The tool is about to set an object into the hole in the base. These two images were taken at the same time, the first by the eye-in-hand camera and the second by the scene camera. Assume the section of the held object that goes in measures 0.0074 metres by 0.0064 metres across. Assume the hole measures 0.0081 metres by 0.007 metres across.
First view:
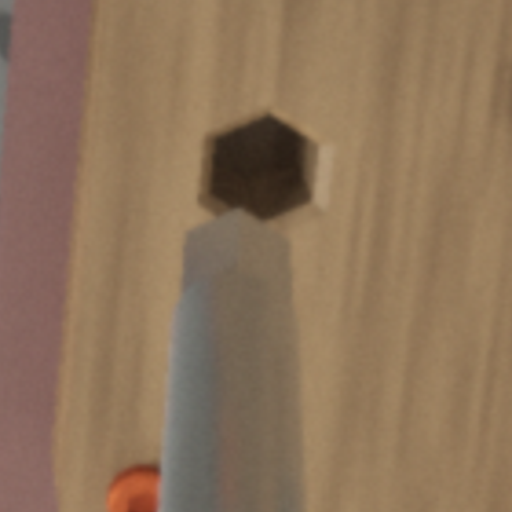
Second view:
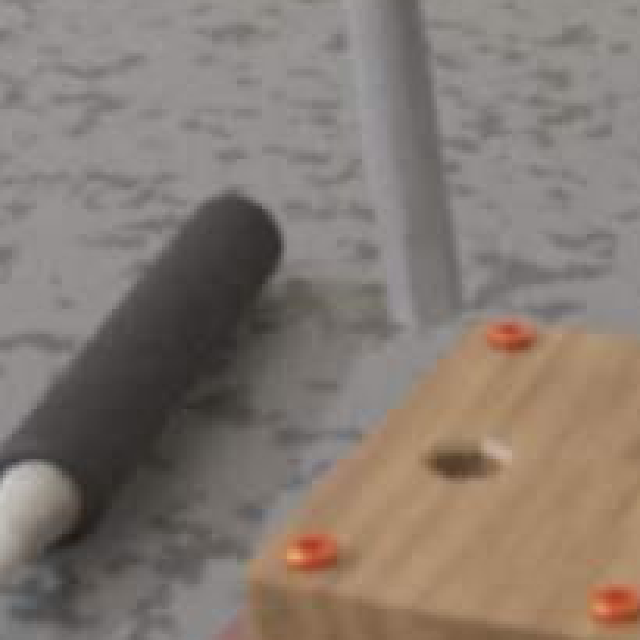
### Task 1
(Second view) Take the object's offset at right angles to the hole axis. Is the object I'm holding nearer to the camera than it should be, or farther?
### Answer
It's farther than it should be.
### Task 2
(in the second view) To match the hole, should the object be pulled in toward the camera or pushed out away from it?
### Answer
Pulled in
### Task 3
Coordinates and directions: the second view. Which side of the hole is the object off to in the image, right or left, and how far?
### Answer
Left, 3.6 mm
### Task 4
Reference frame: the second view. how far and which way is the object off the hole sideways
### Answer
3.6 mm left
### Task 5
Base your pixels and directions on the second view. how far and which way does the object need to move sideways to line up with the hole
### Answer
3.6 mm right
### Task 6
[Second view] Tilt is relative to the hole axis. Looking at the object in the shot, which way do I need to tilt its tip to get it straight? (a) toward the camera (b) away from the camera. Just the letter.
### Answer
b
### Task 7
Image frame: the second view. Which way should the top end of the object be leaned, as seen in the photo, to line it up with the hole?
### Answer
Right
